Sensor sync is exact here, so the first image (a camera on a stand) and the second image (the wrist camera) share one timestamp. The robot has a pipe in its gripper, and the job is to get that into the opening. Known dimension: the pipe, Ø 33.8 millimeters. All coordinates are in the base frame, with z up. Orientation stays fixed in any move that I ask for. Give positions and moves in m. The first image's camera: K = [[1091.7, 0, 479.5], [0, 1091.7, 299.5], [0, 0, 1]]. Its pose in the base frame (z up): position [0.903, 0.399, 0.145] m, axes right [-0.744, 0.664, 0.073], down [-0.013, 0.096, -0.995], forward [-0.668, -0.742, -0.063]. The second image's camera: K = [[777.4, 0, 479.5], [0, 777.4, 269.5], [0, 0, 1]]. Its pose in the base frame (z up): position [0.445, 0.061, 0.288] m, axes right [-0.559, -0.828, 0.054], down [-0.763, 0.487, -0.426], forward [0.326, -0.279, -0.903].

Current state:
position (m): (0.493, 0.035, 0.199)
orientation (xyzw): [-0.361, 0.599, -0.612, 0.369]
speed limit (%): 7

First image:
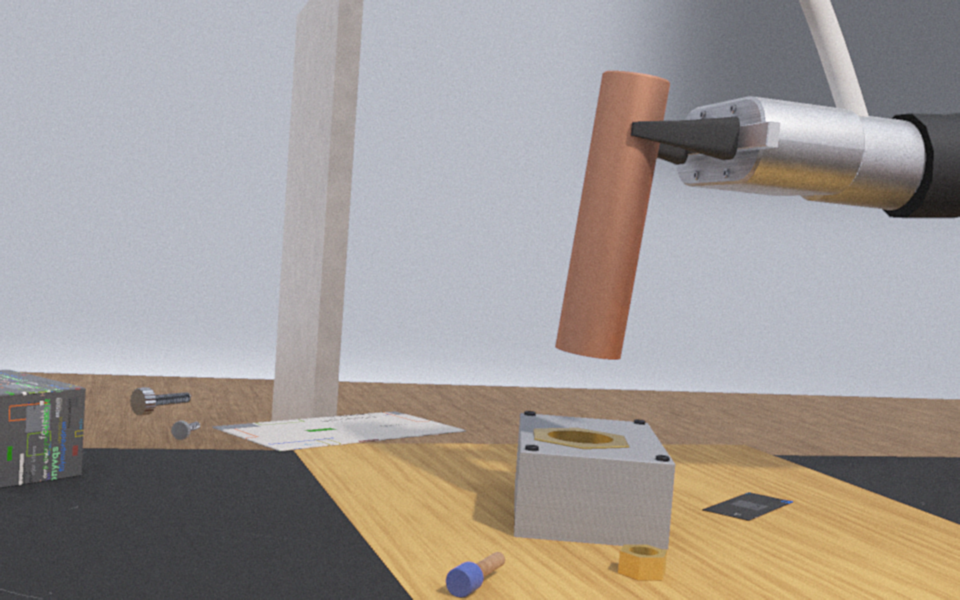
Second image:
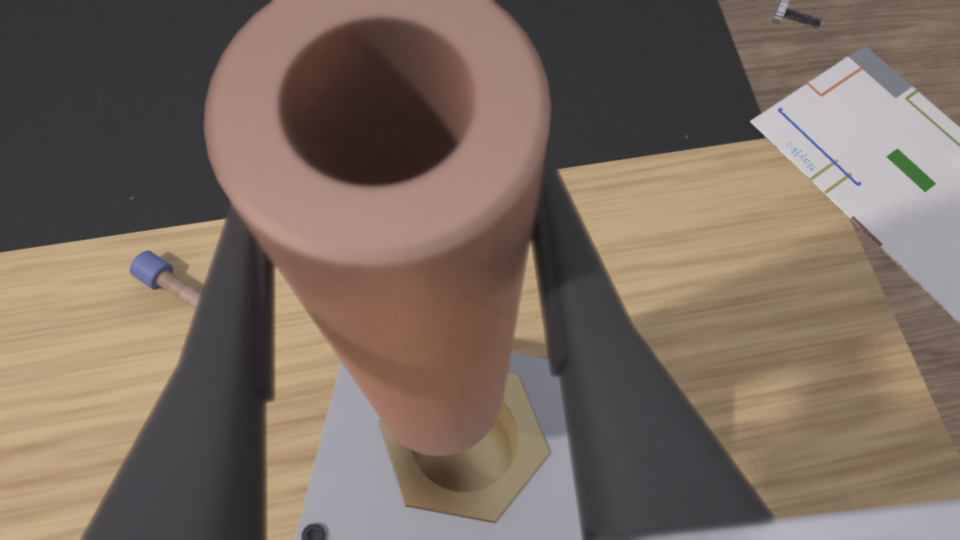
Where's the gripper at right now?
(0.493, 0.035, 0.199)
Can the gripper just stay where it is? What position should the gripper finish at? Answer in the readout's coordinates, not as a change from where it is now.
(0.493, 0.035, 0.199)
